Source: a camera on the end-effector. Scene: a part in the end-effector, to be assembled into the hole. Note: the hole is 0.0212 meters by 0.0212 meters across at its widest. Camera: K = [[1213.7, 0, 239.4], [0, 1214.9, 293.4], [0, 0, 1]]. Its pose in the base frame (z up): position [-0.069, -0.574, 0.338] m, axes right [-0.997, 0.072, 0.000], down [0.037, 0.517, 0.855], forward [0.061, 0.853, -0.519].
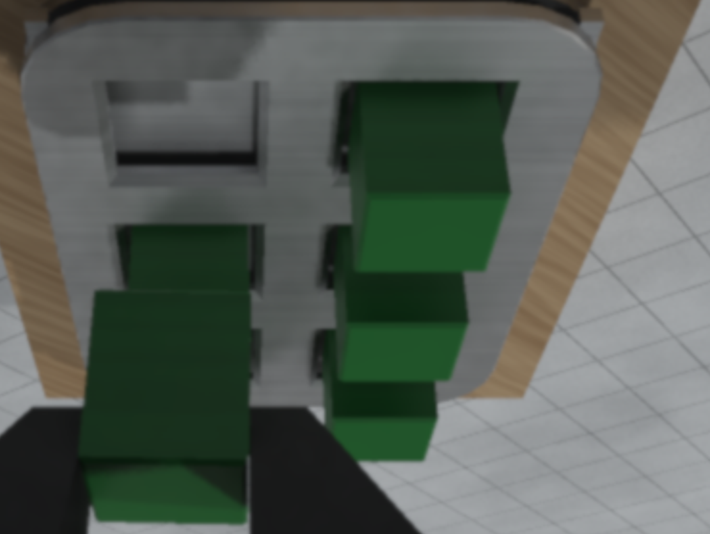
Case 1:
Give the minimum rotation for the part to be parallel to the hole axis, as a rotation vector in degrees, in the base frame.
[-1, -1, 0]

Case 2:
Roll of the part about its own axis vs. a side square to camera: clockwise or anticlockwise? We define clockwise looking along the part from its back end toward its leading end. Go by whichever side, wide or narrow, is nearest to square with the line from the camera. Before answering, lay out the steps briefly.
Across its leading end, its midline runs from [106, 326] to [246, 328]
Square to the camera, that would run from [106, 323] to [246, 331]
So it's rolled about 4° anticlockwise
Answer: anticlockwise

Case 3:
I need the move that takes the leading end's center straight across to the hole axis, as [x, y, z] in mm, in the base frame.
[0.3, 4.0, 0.0]

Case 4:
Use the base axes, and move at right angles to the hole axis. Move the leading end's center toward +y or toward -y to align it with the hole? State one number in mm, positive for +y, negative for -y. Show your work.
Move to the right ≈ 0.3 mm, along [-0.99, 0.13, 0.00]
Move away from the viewer ≈ 4.0 mm, along [0.13, 0.99, 0.00]
y: 0.3 × 0.13 + 4.0 × 0.99 = 4.0 mm
Answer: 4.0

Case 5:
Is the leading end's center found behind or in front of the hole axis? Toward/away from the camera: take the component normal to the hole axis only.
in front

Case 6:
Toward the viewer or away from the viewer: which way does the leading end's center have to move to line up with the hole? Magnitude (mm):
4.0 mm away

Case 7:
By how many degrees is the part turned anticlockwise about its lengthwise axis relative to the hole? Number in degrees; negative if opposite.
0

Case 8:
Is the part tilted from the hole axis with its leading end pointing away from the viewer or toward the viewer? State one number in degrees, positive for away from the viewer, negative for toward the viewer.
0

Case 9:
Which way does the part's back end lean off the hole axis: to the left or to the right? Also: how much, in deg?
1° left

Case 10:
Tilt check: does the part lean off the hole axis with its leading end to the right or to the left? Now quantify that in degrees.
1° right

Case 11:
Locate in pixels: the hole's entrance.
[184, 137]

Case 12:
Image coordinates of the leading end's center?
[176, 327]

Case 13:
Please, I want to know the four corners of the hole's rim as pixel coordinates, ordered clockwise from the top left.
[102, 87], [259, 87], [257, 181], [116, 181]

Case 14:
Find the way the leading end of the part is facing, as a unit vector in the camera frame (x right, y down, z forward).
[0.02, -0.85, 0.53]

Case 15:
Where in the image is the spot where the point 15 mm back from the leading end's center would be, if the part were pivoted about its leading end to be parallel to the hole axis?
[173, 437]

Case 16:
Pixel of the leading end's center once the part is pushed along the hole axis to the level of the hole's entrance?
[183, 118]

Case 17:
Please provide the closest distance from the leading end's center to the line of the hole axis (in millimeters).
4.0
